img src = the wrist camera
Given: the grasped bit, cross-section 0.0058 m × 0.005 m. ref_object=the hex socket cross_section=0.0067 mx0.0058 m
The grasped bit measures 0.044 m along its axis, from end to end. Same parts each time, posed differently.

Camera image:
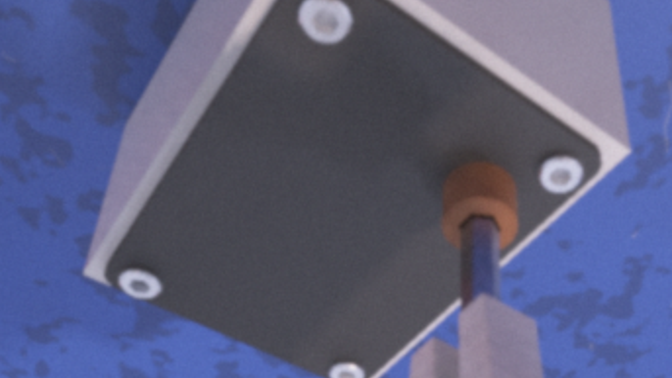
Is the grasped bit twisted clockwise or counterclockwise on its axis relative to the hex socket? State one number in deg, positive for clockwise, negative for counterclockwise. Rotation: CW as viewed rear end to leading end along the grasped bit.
0
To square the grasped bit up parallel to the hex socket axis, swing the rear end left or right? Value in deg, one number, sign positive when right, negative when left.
0
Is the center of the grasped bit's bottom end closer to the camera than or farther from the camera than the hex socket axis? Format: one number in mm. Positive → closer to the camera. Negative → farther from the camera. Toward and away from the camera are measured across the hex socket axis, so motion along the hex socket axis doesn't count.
0.0

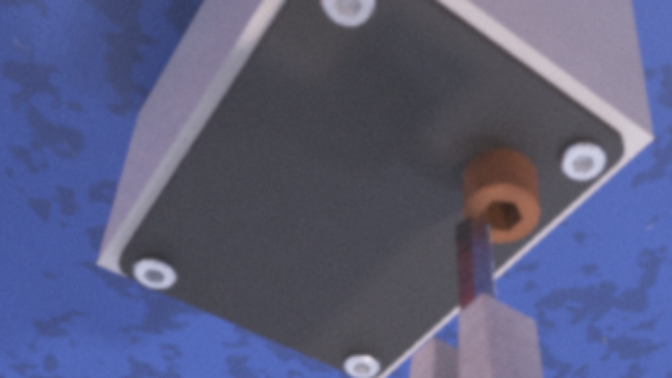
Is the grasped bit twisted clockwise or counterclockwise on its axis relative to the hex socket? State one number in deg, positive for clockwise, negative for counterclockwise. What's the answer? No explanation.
14
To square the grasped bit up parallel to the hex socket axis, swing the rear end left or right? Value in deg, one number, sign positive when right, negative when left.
-2
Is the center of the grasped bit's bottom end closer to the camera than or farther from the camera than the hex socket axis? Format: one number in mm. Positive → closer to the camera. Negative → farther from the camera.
-2.1

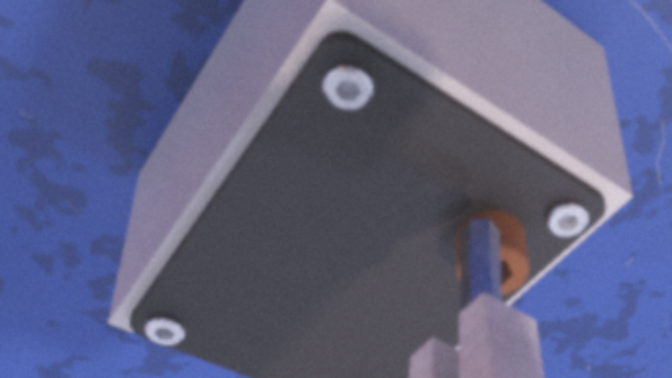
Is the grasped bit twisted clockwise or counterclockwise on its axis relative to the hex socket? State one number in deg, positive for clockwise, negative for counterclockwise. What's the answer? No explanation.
-8
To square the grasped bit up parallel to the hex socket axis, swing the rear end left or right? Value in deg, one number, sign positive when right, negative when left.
2
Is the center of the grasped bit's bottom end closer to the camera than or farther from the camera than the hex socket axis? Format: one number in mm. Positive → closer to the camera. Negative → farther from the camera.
9.6

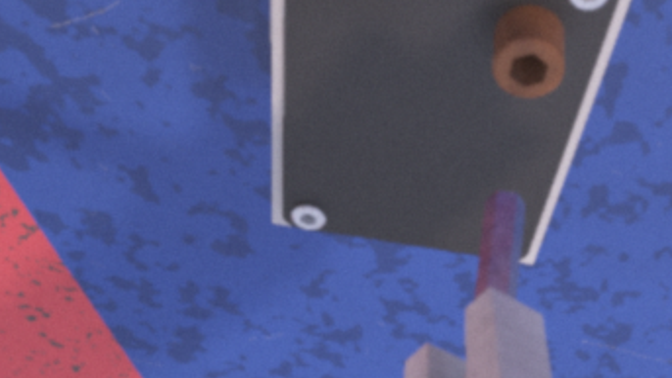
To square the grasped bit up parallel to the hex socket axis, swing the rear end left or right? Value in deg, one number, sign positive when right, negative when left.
4
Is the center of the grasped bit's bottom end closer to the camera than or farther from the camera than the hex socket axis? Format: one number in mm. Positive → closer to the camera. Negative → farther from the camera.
0.5

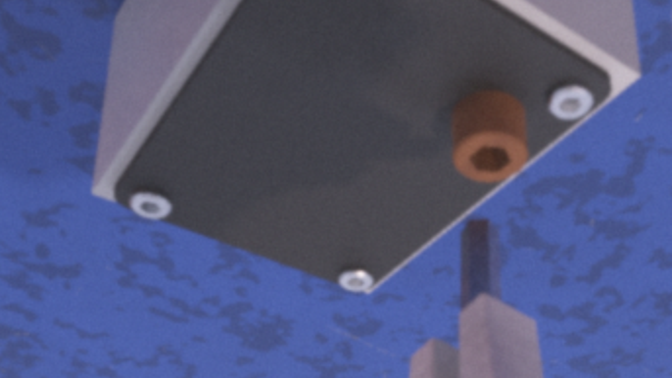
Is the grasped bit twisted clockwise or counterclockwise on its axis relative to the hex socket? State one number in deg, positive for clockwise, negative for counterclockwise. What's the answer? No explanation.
-12
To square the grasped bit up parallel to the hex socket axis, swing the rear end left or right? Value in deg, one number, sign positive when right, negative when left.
1
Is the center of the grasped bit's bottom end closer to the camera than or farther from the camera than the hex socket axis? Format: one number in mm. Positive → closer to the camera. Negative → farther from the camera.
-2.6

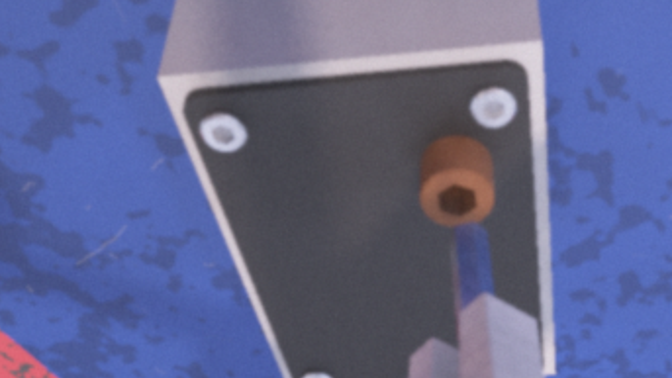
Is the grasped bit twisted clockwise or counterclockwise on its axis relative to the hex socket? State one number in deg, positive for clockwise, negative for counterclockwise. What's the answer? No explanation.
21
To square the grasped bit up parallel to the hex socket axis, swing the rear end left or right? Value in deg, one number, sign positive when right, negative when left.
-2
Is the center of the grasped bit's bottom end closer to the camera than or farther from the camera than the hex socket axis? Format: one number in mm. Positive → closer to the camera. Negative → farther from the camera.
-0.9

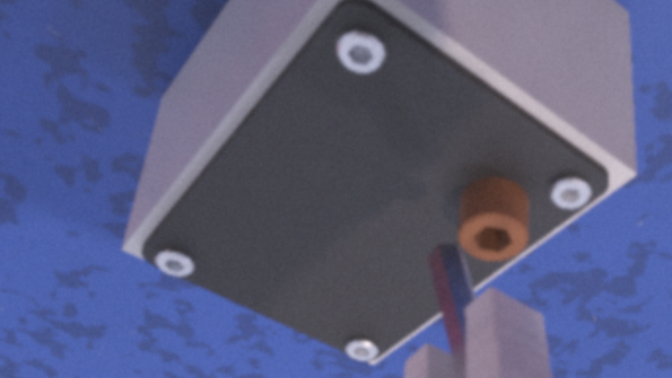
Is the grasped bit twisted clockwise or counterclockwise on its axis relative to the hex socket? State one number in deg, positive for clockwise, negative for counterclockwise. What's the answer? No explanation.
-2
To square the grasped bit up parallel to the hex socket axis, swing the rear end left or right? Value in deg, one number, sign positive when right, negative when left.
-12
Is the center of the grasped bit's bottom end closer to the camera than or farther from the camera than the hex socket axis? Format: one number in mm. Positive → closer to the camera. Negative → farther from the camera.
5.0
